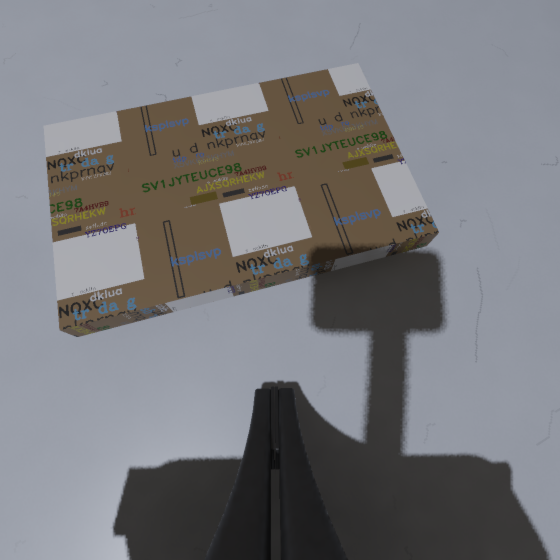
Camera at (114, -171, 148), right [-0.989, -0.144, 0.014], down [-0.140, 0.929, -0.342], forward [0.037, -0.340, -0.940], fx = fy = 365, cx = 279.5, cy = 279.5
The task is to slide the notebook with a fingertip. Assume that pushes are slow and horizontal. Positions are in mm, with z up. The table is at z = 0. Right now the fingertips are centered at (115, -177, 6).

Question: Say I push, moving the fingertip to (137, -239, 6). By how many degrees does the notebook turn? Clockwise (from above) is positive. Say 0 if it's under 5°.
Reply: 0
